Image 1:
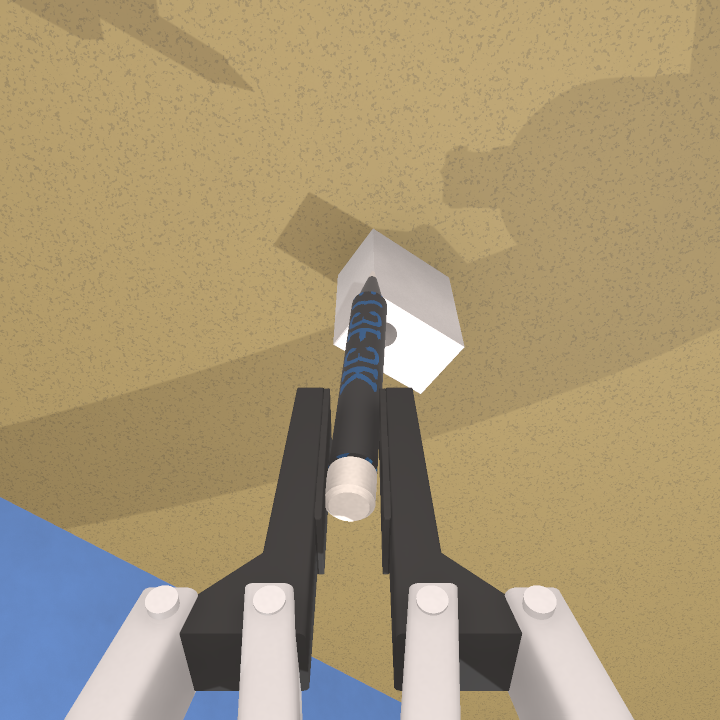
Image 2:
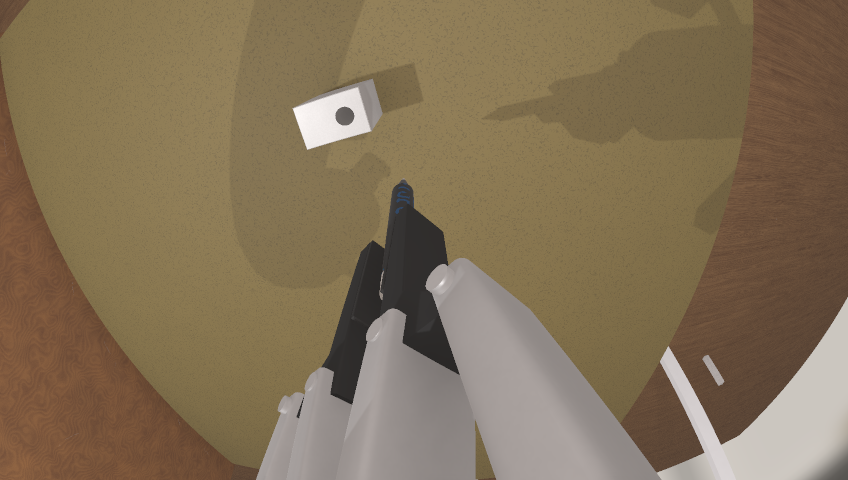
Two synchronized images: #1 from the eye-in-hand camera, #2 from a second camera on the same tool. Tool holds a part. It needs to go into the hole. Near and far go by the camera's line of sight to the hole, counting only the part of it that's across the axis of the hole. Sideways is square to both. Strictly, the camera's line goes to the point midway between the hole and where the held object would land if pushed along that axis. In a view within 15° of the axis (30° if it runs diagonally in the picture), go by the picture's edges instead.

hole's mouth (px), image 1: (382, 334)
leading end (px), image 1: (372, 272)
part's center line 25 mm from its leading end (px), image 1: (368, 316)
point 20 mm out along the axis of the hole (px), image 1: (383, 365)
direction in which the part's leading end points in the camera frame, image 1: [0.06, -0.56, 0.82]
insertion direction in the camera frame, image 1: [0.00, -0.56, 0.83]
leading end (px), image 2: (403, 178)
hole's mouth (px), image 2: (344, 116)
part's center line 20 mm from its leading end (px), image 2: (402, 193)
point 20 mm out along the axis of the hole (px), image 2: (336, 123)
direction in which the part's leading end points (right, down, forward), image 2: [-0.04, -0.49, 0.87]
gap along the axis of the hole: 34.1 mm
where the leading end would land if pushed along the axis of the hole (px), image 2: (406, 157)
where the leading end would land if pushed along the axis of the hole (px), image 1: (371, 225)
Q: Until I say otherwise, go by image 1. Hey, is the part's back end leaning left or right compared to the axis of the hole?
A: left
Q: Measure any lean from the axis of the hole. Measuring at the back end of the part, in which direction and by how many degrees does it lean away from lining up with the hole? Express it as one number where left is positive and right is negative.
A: +3°
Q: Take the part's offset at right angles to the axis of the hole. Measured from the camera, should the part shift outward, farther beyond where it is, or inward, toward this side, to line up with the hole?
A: Outward
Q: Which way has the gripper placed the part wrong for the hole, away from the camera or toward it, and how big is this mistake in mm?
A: Toward the camera, 43.4 mm.
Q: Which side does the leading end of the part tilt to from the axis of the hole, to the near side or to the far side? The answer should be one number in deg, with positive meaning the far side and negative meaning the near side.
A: 0
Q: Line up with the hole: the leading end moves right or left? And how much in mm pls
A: right, 2.2 mm
